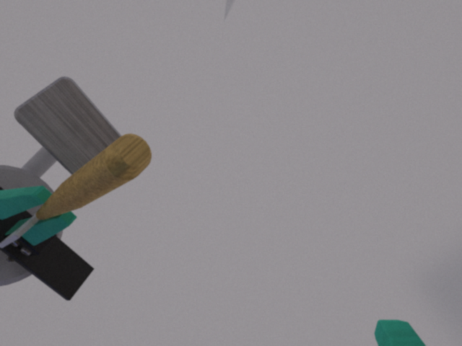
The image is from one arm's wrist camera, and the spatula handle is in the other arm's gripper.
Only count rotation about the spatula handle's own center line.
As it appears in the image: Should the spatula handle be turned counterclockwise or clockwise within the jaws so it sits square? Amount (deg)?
3.4 degrees counterclockwise
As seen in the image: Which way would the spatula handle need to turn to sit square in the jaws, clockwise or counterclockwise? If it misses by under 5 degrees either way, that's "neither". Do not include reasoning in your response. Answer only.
neither
